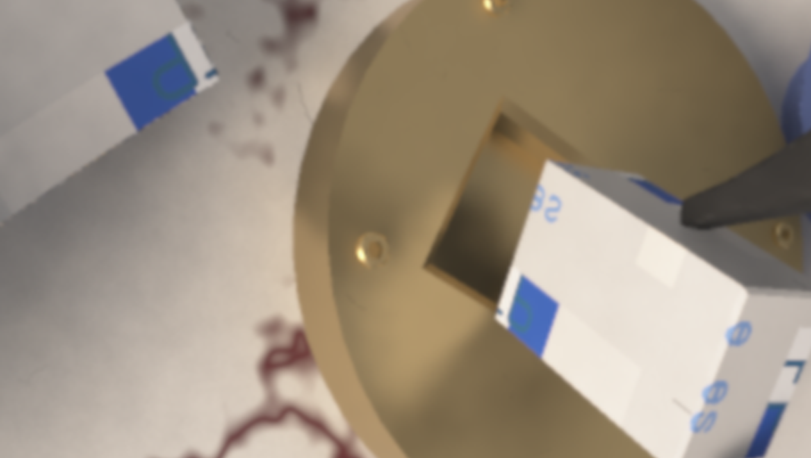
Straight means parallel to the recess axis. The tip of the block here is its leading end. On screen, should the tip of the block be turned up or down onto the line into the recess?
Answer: down
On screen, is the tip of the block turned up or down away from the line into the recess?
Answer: up
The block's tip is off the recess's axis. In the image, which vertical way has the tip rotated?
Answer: Up
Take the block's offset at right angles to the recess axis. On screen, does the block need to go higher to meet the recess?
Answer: Yes
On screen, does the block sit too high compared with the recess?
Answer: No
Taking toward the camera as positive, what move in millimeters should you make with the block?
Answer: 4.1 mm
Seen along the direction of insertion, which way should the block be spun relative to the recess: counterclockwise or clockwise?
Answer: It should be spun clockwise.
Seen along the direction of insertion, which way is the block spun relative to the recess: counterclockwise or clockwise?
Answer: It's spun counterclockwise.
